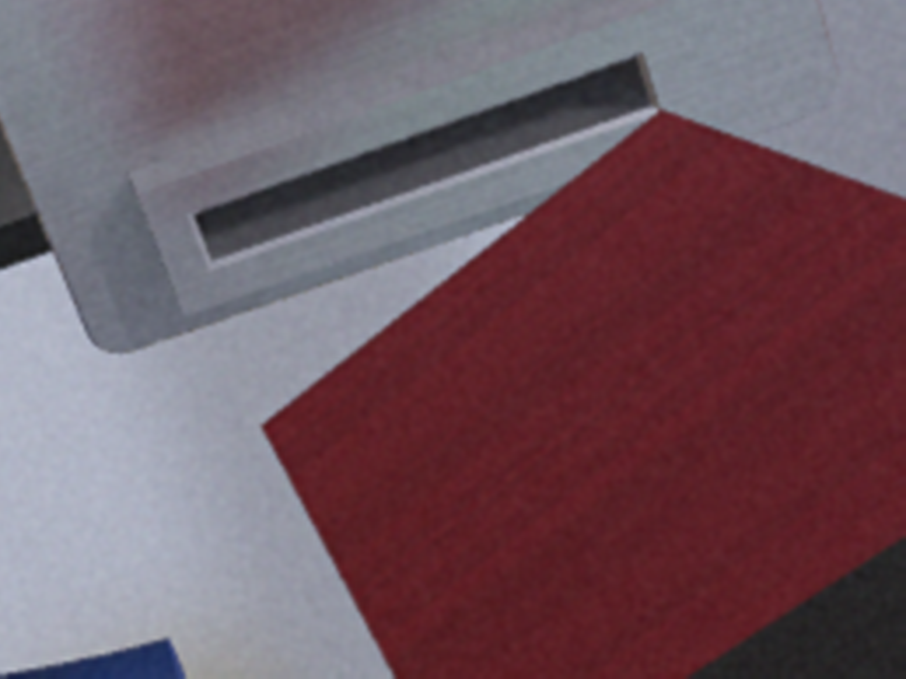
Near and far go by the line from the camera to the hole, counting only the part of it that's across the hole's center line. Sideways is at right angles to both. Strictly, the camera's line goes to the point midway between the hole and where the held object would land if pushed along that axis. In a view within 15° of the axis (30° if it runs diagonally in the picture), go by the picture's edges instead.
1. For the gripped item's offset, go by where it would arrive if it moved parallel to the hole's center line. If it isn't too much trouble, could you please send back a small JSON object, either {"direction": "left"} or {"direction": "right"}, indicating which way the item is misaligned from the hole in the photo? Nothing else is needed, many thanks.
{"direction": "left"}
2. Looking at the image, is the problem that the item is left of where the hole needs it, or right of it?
It's left of it.
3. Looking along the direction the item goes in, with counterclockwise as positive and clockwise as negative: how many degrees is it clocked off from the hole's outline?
18°
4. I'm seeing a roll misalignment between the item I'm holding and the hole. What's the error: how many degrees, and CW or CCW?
18° CCW
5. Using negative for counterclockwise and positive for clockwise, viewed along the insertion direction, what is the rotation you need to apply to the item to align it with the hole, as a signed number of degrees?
+18°
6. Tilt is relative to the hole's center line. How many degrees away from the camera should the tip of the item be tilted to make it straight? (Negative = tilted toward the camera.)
-15°
